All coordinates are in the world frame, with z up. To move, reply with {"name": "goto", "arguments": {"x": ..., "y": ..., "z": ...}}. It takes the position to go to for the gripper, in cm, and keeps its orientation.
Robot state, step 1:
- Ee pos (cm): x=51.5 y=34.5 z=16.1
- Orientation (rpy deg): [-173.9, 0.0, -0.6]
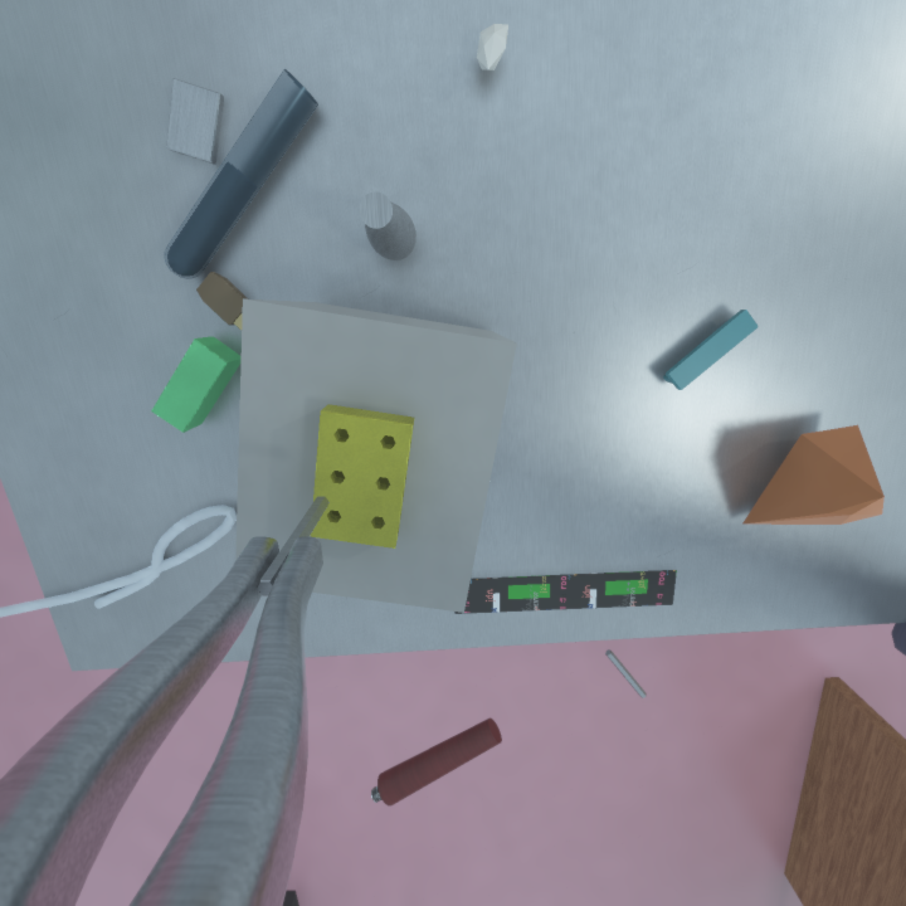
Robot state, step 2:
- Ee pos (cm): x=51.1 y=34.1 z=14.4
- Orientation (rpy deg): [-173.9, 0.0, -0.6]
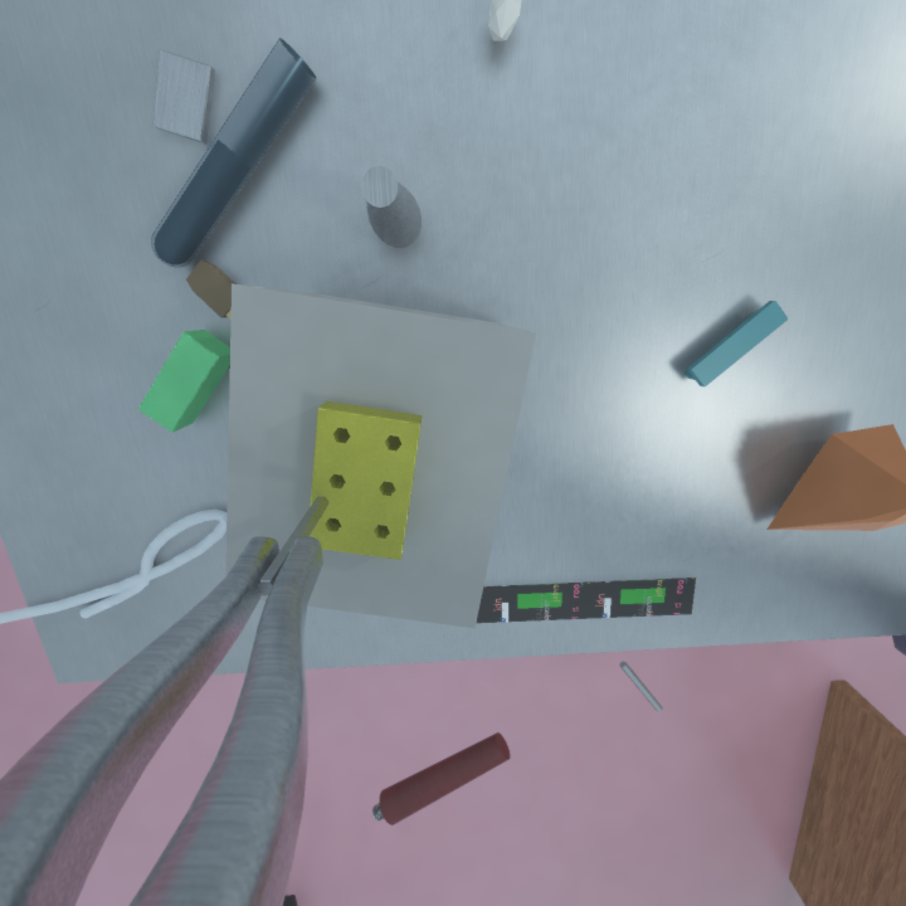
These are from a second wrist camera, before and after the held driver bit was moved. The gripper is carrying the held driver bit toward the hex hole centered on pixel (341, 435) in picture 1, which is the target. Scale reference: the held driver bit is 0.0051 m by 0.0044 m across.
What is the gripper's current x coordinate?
51.1 cm
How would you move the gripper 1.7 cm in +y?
{"name": "goto", "arguments": {"x": 51.1, "y": 35.8, "z": 14.4}}
